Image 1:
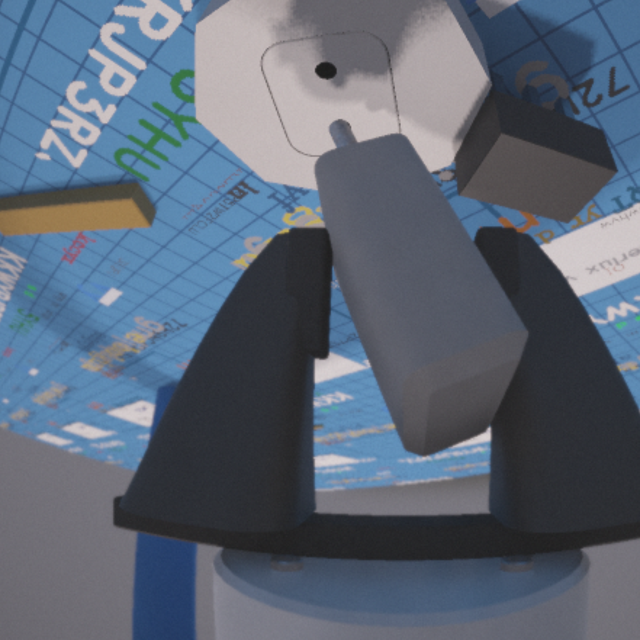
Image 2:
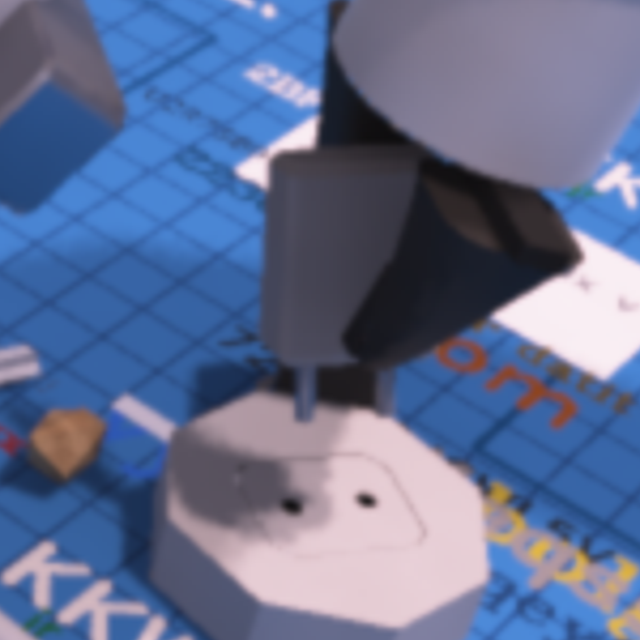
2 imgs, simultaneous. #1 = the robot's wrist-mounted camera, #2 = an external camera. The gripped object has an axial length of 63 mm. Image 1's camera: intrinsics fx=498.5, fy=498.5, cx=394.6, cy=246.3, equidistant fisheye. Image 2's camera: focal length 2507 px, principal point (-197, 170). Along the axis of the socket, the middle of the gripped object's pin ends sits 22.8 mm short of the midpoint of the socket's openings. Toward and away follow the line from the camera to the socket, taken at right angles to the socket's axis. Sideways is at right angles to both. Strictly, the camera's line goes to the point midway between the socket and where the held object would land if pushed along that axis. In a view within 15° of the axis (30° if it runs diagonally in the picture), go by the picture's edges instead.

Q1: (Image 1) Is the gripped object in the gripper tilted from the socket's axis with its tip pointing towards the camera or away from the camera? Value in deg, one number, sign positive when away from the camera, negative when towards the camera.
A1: +8
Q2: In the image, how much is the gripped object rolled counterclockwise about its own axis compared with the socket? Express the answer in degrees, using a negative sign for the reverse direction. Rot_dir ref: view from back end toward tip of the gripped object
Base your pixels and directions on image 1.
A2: -6
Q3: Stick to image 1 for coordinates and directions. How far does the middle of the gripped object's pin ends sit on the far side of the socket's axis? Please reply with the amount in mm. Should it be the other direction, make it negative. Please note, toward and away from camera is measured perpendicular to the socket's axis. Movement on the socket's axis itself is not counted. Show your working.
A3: Image 1: tip at (342, 159), socket at (333, 100)
Image 2: tip at (343, 418), socket at (329, 503)
Let g be the gap along the axis, d the offset away from image 1's camera, and s the offset to the right in image 1
s ≈ 3.8 mm
In image 1 it looks 12.9 mm out along the axis: 0.63 g + 0.78 d - 0.02 s = 12.9
In image 2 it looks -2.9 mm across the axis (right is positive): 0.95 d - 0.31 s = -2.9
Solving: g = 22.8 mm, d = -1.8 mm
So: -1.8
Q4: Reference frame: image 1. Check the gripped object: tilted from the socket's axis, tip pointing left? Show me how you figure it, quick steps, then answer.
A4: Tip at (342, 159)
50 mm back along its center line: (432, 350)
If it were straight, that would be at (322, 376)
The difference has a component of 104.3 px right
At about 6.01 px/mm, that's 104.3 / 6.01 = 17.4 mm
Its back end leans asin(17.4 / 50) = 20° that way, so its tip points left
So: yes
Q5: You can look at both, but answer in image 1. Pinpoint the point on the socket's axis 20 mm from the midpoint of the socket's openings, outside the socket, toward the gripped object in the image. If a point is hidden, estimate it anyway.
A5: (325, 154)
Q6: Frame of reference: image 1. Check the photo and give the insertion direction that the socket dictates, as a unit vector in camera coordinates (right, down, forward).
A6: [0.01, -0.82, 0.57]
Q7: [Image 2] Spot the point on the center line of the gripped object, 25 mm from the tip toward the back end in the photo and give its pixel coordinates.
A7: (350, 314)
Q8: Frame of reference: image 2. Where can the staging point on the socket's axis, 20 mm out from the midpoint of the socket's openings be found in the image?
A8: (350, 439)
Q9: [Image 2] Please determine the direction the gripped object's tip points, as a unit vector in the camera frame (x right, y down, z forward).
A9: [0.00, 0.97, 0.26]
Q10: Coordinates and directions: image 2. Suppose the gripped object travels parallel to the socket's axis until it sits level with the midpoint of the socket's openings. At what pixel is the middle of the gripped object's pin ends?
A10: (320, 491)
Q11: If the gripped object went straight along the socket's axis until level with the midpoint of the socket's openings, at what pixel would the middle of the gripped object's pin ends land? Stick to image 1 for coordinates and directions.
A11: (349, 96)
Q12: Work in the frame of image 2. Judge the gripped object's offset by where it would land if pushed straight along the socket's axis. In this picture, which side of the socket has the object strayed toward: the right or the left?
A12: It has strayed toward the left.
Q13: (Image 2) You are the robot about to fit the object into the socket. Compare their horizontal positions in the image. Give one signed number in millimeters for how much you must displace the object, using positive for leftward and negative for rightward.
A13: -2.9 mm
